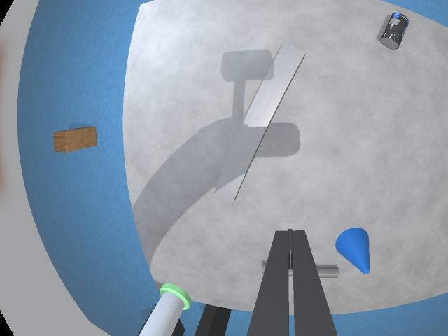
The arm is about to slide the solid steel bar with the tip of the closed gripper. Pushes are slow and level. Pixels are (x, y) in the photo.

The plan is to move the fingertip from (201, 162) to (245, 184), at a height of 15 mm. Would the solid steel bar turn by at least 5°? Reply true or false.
true
